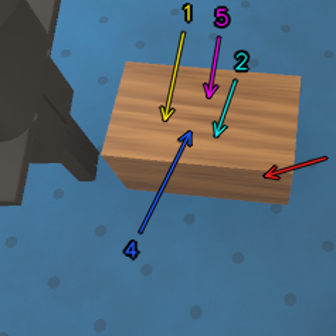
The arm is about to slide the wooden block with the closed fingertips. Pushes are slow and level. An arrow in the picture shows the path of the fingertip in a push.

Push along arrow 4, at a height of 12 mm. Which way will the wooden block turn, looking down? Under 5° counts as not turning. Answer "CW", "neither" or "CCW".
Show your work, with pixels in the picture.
The push goes from (140, 232) to (189, 132).
In the picture, it goes mostly up.
The center of mass is at (209, 135). Projected to the push's height, it's at (212, 146).
The push's line passes left of the center of mass.
Pushing up, left of the center of mass, turns it clockwise.
Answer: CW
